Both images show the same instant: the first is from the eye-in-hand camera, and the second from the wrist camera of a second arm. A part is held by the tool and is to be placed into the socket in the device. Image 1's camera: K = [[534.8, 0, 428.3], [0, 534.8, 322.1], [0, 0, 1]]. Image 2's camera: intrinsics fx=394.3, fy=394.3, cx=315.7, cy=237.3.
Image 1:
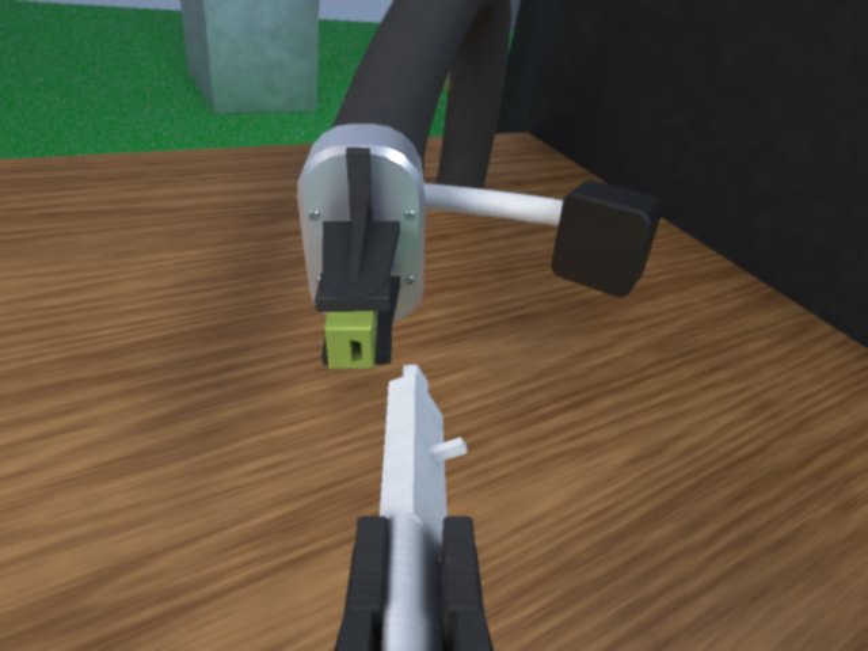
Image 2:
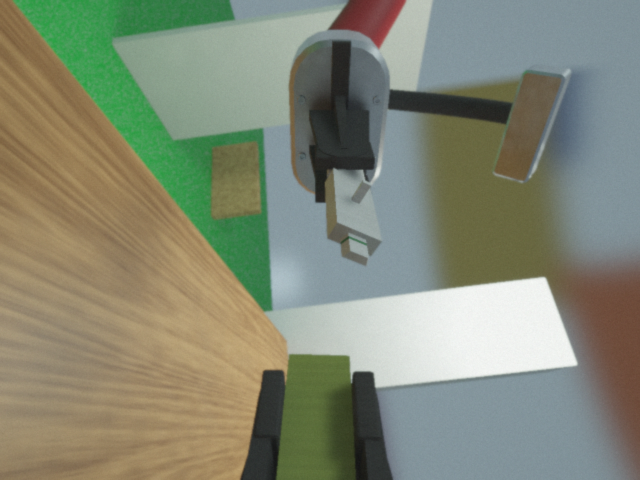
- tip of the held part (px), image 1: (416, 374)
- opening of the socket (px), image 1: (356, 350)
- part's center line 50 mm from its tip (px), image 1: (415, 524)
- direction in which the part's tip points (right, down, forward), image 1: [-0.01, -0.59, 0.81]
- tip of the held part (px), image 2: (356, 258)
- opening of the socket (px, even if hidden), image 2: (317, 364)
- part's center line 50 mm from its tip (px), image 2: (347, 187)
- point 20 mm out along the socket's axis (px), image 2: (318, 315)
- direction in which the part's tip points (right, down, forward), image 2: [0.00, 0.58, -0.81]
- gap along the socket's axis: 27.8 mm
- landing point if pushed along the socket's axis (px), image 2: (362, 322)
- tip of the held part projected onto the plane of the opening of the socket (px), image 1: (414, 321)

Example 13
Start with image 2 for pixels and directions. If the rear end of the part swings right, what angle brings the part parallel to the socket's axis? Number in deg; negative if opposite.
2

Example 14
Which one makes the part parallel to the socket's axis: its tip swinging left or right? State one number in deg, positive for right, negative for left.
-2

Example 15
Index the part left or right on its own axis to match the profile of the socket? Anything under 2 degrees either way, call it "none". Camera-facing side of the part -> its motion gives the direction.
left

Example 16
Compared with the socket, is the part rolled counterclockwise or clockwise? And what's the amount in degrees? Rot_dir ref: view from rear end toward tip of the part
counterclockwise, 26 degrees

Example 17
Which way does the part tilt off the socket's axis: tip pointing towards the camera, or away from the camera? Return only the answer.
towards

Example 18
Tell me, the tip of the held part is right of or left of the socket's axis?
right

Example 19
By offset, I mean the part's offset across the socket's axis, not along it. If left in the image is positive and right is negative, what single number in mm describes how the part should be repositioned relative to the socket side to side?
+13.6 mm

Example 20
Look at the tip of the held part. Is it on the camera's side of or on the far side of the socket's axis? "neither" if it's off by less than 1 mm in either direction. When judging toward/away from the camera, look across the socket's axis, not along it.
camera's side

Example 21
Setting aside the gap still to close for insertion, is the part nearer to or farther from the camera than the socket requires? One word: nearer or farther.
nearer
